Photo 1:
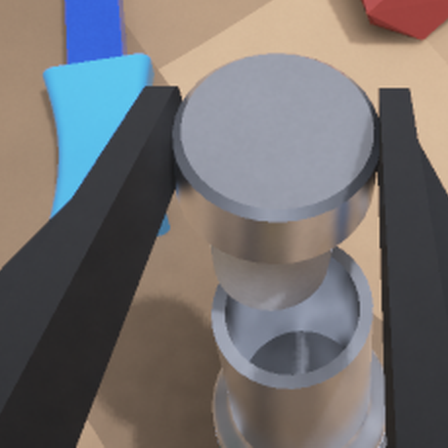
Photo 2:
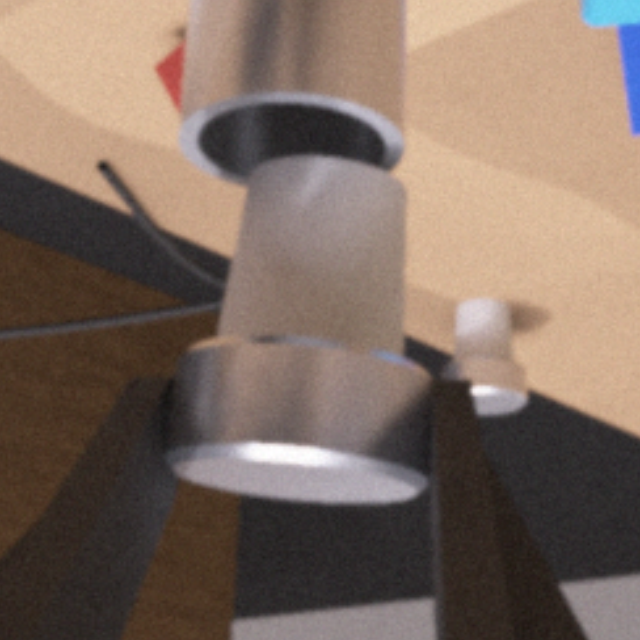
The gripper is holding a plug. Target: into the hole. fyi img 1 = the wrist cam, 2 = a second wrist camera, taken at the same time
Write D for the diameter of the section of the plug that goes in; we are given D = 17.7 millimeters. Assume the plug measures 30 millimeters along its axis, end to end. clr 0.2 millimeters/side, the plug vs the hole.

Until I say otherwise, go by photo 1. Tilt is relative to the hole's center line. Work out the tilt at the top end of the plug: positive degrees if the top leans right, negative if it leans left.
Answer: +5°
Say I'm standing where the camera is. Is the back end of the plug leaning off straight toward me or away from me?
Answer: Away
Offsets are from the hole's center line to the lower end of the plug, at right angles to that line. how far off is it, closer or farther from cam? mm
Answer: farther, 7.3 mm
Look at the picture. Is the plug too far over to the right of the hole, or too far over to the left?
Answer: left
